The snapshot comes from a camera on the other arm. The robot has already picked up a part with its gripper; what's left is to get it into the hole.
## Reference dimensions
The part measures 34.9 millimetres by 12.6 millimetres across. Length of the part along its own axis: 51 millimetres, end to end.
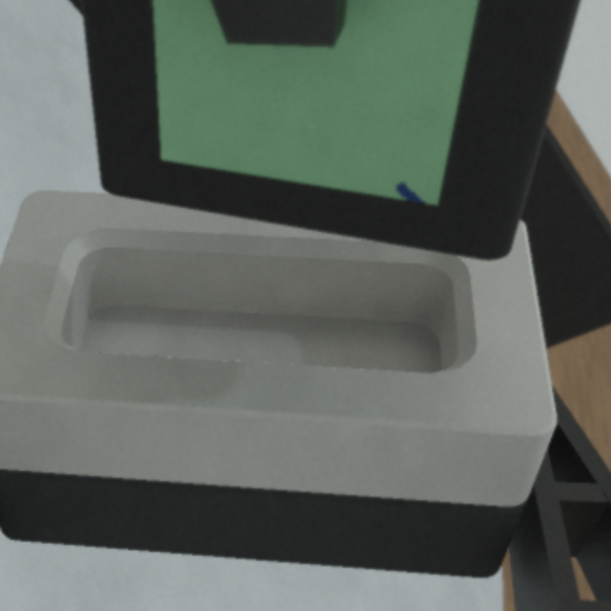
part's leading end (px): [309, 187]
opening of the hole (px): [260, 295]
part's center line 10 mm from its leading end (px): [317, 81]
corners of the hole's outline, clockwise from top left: [82, 235], [454, 254], [463, 364], [53, 339]
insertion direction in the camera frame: [0.02, 0.65, 0.76]
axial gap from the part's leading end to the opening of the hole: 13 mm
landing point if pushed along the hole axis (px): [300, 297]
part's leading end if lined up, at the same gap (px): [264, 185]
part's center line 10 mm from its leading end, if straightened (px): [317, 81]

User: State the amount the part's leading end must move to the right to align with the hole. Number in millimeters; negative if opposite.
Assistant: -4

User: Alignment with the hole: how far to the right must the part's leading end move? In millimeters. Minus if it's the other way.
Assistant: -4

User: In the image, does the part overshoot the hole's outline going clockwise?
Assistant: Yes.

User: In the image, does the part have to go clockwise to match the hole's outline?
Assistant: No.
